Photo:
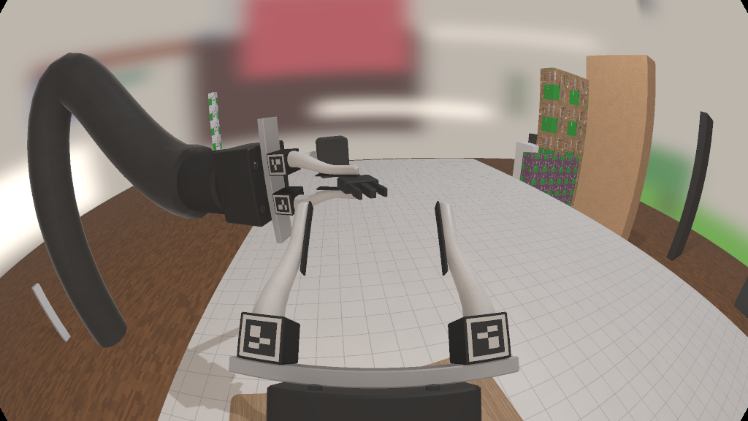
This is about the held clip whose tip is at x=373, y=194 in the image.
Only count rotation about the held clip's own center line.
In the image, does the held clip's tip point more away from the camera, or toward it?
toward
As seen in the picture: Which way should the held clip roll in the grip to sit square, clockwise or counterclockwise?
counterclockwise
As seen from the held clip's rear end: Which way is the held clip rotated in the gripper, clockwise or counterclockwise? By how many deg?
counterclockwise, 4°
